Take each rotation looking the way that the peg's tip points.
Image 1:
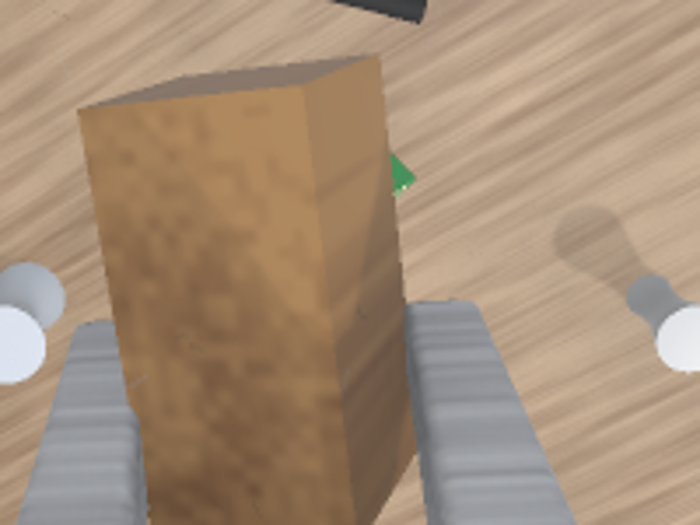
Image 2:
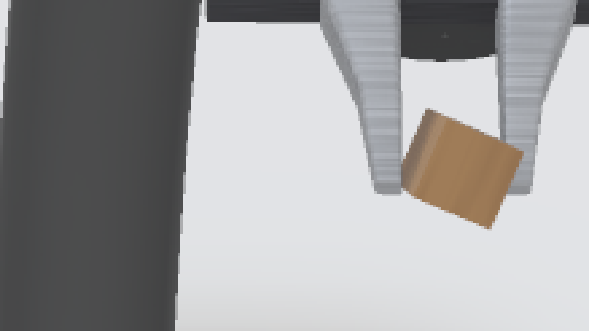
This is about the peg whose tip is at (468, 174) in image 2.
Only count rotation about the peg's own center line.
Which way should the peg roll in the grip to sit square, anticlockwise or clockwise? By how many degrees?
23° clockwise
